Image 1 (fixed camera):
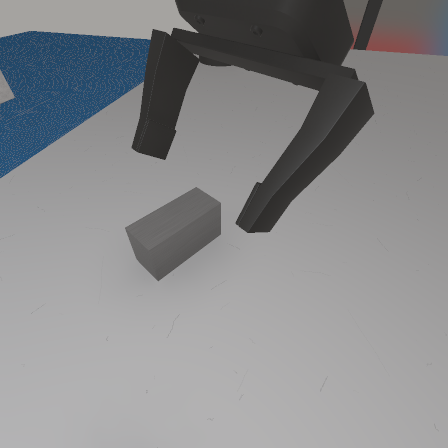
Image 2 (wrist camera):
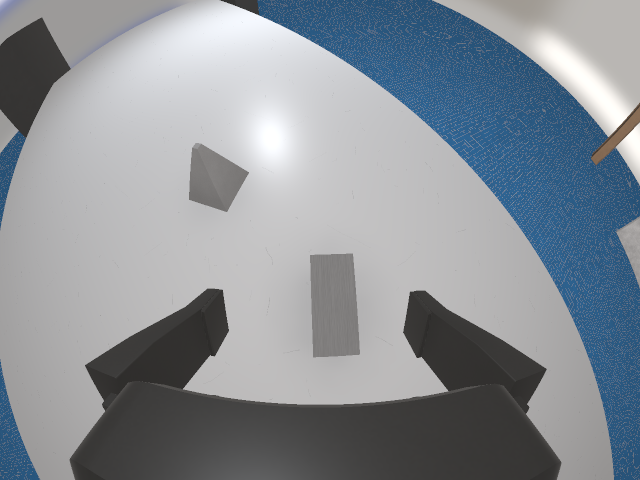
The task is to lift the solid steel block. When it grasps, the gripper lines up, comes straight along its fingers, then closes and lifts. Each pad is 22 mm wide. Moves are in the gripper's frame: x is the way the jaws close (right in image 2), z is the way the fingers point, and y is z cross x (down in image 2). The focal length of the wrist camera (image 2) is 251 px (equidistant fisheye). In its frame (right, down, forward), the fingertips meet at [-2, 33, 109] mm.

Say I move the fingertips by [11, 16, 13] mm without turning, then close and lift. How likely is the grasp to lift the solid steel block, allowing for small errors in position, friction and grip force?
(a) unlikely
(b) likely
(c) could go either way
c

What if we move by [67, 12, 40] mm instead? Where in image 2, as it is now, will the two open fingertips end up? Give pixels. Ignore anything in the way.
[356, 299] and [471, 293]

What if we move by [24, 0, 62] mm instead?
[289, 269] and [408, 269]

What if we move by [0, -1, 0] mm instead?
[225, 308] and [406, 310]

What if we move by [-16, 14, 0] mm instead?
[201, 332] and [370, 339]

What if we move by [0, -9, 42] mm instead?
[247, 264] and [385, 266]

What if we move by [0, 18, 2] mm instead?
[232, 340] and [399, 341]

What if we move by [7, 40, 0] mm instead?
[250, 375] and [405, 374]

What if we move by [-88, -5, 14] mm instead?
[112, 278] and [226, 288]
